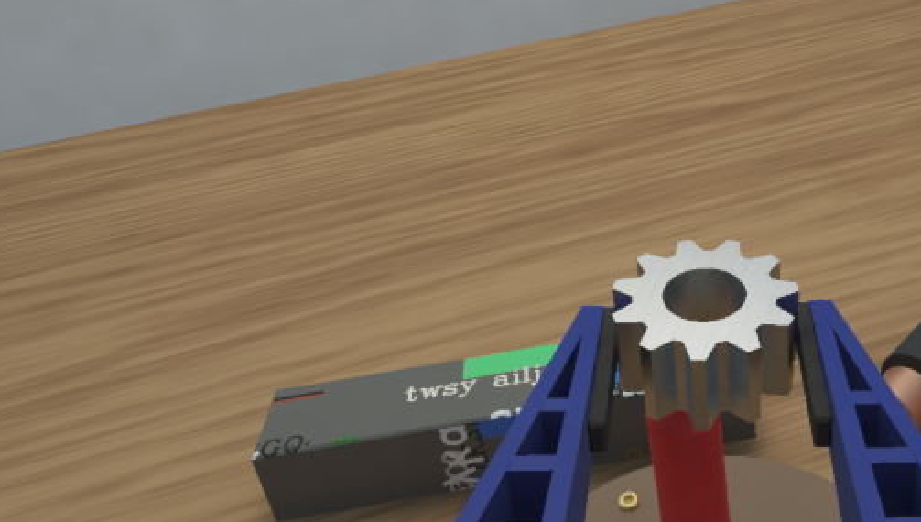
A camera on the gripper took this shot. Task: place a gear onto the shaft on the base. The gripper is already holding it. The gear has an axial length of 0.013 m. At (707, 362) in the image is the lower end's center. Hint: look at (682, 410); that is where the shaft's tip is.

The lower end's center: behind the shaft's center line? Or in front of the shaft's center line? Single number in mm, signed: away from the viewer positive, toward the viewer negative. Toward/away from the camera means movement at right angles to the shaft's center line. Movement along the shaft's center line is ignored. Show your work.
Lower end at (707, 362), shaft at (682, 410)
Gap along the axis ≈ 10.5 mm
Pushed straight on, it lands at (712, 414)
Its miss has a component of 7.7 px toward the viewer
Scale that way ≈ 4.55 px/mm
Offset = 7.7 / 4.55 = 1.7 mm
Answer: -1.7
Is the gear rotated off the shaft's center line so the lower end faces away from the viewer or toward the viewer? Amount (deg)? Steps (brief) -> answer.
Lower end at (707, 362)
10 mm back along its center line: (705, 311)
If it were straight, that would be at (702, 309)
The difference has a component of 1.7 px toward the viewer
At about 4.24 px/mm, that's 1.7 / 4.24 = 0.4 mm
Its top leans asin(0.4 / 10) = 2° that way, so its lower end points away from the viewer
Answer: 2 degrees away
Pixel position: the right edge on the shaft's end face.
(719, 405)
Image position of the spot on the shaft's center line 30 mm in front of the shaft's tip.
(663, 252)
